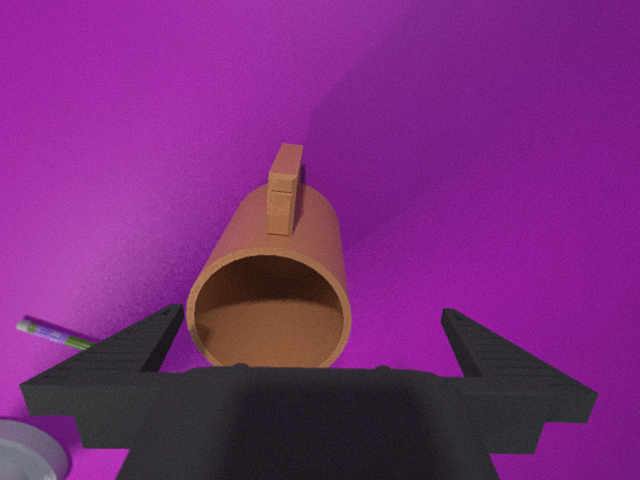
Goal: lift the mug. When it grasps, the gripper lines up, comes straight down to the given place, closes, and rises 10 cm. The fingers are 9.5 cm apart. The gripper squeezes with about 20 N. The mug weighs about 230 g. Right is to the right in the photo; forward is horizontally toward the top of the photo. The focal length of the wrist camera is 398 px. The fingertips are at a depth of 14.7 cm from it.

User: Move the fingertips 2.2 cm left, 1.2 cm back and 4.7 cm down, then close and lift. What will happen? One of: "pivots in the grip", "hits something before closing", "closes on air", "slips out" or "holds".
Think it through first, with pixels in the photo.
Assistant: Open fingertips: (172, 278) and (367, 281)
Their height above the table: 8.3 cm
Way in: clear.
The fingers overlap it by 2.2 cm from their tips.
Width at the pads: 7.1 cm
Once gripped, the pads press on it about 10° from head-on.
Weight: about 230 g
Center of mass: (281, 253), 0.3 cm horizontally from the middle of where it's gripped
The pads can hold that.
Answer: holds
